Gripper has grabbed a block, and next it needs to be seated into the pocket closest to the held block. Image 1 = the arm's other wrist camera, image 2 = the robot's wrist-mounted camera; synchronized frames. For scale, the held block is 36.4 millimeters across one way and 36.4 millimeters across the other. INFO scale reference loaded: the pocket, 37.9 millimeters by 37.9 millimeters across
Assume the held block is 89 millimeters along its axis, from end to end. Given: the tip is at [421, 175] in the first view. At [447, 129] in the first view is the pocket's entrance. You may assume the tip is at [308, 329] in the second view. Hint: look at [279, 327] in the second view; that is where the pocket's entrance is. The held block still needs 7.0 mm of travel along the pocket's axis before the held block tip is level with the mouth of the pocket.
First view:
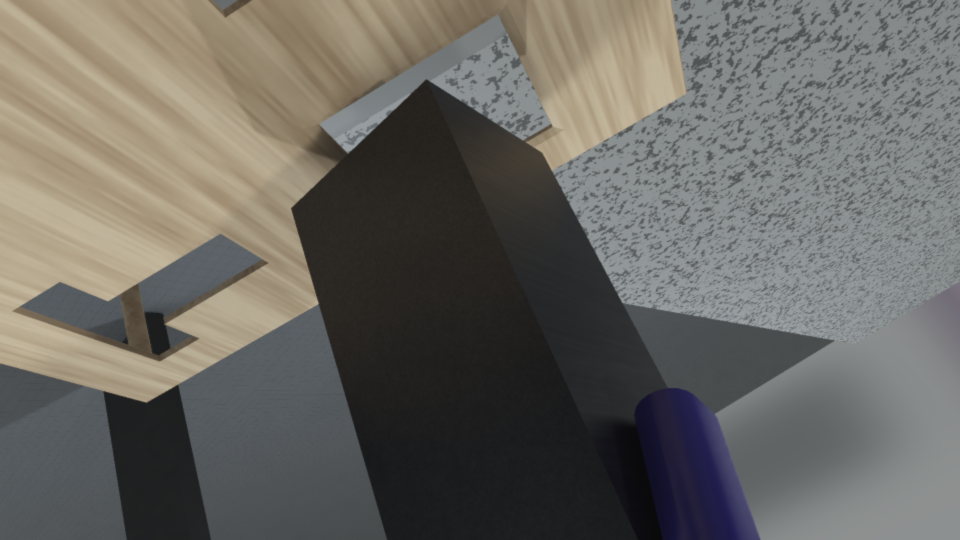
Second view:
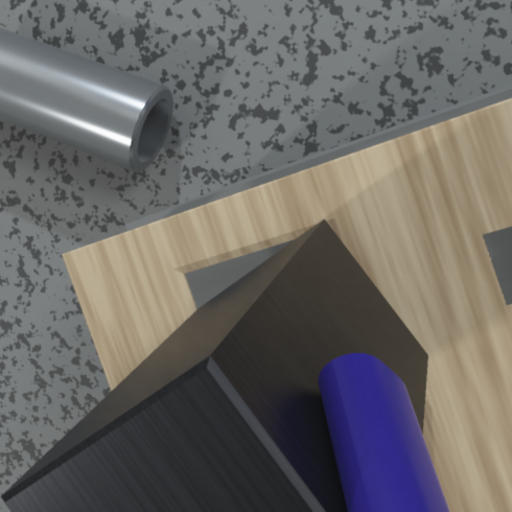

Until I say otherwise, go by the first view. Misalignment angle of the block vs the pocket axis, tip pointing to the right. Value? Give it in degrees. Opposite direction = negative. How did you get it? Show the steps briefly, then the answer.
Tip at [421, 175]
50 mm back along its center line: [514, 401]
If it were straight, that would be at [523, 401]
The difference has a component of 7.6 px to the left
At about 6.08 px/mm, that's 7.6 / 6.08 = 1.2 mm
Its tail end leans asin(1.2 / 50) = 1° that way, so its tip points to the right
Answer: +1
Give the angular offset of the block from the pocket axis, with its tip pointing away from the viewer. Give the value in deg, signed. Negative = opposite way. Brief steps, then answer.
If it were straight, the block would be seen about 54° from end-on
It's seen about 52° from end-on
Its tail end leans 54 - 52 = 2° toward the viewer, so its tip points away from the viewer
Answer: +2
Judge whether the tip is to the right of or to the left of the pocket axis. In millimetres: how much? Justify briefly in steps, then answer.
Tip at [421, 175], pocket at [447, 129]
Gap along the axis ≈ 7.0 mm
Pushed straight in, it lands at [409, 149]
Its miss has a component of 43.7 px to the left
Scale that way ≈ 4.99 px/mm
Offset = 43.7 / 4.99 = 8.8 mm
Answer: 8.8 mm left
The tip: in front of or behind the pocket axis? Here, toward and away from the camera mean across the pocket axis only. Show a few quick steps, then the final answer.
The first view: tip at [421, 175], pocket at [447, 129]
The second view: tip at [308, 329], pocket at [279, 327]
Let g be the gap along the axis, d the offset away from the first view's camera, and s the offset to the right in the first view
s ≈ -8.7 mm
In the first view it looks 5.7 mm out along the axis: 0.78 g + 0.62 d + 0.02 s = 5.7
In the second view it looks -4.0 mm out along the axis: 0.36 g - 0.62 d + 0.7 s = -4.0
Solving: g = 7.0 mm, d = 0.7 mm
Answer: behind
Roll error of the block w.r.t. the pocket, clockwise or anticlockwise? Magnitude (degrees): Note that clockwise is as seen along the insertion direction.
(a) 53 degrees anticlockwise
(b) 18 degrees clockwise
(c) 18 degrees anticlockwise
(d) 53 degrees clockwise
c
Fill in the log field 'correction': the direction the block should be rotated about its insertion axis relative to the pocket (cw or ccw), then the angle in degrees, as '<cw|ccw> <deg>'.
cw 18
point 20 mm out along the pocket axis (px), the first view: [485, 205]
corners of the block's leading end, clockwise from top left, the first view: [296, 203], [424, 81], [535, 150], [418, 247]
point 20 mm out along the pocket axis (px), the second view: [257, 353]
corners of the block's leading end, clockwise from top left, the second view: [204, 308], [324, 223], [422, 352], [294, 428]
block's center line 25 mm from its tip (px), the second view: [287, 368]
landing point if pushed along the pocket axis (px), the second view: [314, 320]
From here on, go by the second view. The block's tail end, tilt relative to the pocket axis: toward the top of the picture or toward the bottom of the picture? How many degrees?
1 degree down
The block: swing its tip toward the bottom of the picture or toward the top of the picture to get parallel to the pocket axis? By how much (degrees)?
1 degree down
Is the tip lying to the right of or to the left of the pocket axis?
right
